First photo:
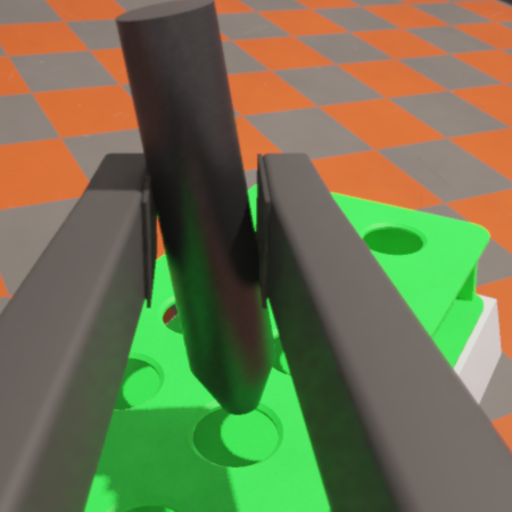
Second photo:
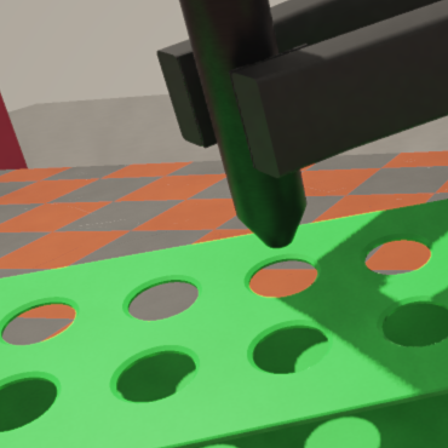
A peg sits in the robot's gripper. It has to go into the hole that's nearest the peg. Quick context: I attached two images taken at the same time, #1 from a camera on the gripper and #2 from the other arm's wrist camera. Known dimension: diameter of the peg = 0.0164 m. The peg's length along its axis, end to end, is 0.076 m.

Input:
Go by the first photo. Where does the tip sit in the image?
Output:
(241, 401)
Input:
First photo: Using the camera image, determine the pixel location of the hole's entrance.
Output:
(235, 430)
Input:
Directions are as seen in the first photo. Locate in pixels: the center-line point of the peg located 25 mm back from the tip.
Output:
(218, 284)
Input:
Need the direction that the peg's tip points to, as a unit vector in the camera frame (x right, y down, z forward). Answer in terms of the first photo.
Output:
[0.18, 0.95, 0.26]
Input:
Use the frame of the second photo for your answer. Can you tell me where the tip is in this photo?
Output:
(278, 239)
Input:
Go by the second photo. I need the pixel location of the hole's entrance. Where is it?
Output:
(282, 274)
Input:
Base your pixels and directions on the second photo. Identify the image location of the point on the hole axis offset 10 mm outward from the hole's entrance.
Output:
(273, 240)
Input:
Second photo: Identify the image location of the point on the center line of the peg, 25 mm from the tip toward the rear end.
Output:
(258, 150)
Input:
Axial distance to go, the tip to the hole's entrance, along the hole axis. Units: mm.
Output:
9 mm
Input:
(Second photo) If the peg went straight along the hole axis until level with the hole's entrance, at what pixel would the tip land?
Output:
(286, 268)
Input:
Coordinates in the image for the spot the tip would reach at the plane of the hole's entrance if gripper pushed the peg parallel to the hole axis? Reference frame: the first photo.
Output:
(242, 438)
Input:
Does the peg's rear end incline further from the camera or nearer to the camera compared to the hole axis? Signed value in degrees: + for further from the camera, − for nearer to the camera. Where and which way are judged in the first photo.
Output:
3.0
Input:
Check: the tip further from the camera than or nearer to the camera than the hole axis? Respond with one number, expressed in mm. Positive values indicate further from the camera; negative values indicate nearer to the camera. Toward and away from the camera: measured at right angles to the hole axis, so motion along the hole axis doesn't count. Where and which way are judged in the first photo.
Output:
-2
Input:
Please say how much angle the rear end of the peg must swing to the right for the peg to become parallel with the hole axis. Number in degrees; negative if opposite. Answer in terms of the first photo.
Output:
7.2
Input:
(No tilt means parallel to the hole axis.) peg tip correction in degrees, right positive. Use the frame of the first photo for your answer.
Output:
-7.2
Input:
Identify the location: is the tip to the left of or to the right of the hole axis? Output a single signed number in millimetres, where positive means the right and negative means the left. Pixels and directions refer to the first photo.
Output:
1
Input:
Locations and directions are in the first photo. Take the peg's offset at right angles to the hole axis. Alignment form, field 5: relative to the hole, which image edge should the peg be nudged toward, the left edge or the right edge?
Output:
Left edge
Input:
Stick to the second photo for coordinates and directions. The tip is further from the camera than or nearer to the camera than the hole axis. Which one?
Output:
Further
